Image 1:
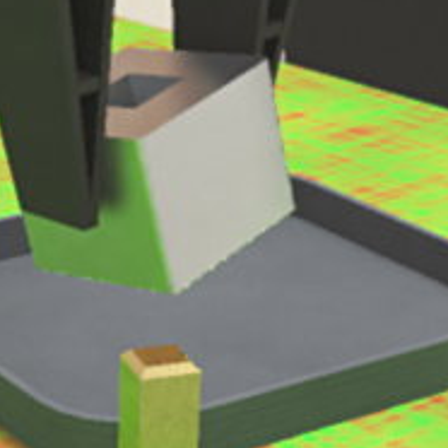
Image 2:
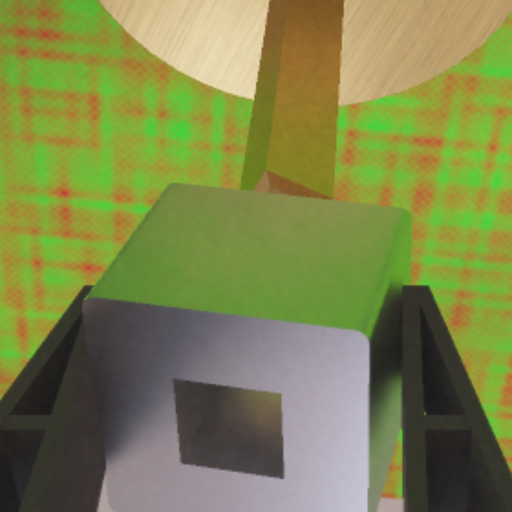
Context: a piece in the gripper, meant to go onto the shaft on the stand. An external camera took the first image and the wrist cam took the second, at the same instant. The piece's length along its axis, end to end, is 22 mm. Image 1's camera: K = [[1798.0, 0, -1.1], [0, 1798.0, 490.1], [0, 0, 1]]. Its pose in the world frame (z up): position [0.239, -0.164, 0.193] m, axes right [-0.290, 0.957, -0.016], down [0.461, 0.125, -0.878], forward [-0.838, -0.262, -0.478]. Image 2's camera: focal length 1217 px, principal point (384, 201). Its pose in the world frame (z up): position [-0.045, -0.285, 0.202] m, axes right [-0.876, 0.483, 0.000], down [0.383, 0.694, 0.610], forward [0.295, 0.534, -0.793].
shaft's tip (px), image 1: (160, 355)
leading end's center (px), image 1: (164, 239)
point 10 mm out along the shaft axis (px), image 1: (162, 289)
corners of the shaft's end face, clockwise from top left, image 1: (130, 349), (174, 343), (190, 361), (146, 367)
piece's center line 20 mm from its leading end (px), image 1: (134, 103)
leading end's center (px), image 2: (290, 299)
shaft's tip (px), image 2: (282, 216)
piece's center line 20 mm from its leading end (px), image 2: (235, 416)
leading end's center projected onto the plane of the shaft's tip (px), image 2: (298, 206)
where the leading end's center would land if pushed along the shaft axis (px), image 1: (161, 348)
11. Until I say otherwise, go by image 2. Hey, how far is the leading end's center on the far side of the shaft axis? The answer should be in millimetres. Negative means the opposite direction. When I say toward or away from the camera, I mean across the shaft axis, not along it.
-1.7
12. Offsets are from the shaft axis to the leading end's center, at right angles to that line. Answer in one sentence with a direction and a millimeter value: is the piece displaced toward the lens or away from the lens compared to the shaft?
It is displaced 1.7 mm toward the lens.
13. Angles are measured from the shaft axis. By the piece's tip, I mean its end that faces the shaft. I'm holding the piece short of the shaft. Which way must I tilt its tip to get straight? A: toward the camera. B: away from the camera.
A
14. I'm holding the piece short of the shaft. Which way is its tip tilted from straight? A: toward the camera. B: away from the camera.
B
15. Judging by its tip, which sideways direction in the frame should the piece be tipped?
Left
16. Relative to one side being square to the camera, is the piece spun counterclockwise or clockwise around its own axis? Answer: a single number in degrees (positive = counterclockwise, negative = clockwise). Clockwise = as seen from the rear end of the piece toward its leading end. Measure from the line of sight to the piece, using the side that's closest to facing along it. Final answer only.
21.9
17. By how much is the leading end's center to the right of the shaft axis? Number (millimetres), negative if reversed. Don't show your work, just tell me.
1.8
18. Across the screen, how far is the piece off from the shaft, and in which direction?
1.8 mm to the right
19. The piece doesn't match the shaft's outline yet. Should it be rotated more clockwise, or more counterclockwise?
It should be rotated more clockwise.
